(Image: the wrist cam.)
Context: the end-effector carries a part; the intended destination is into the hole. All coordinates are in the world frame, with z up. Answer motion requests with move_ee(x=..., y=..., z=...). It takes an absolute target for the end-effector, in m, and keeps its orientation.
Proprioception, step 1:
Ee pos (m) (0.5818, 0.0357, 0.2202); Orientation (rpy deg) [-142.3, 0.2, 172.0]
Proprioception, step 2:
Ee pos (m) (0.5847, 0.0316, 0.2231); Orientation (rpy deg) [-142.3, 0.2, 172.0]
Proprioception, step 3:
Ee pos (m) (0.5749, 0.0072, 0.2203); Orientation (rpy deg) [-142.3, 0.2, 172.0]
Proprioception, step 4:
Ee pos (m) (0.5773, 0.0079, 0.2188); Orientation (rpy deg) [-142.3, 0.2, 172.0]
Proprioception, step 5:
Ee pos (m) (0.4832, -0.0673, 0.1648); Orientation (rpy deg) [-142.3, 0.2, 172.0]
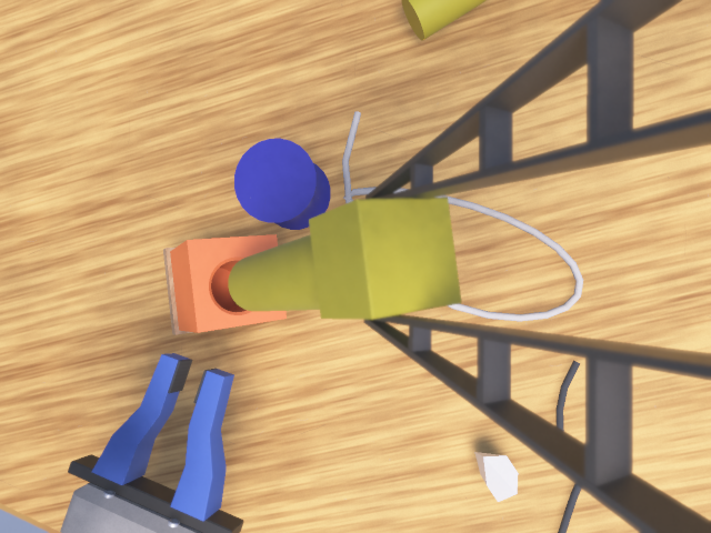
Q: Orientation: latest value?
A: [-142.3, 0.2, 172.0]
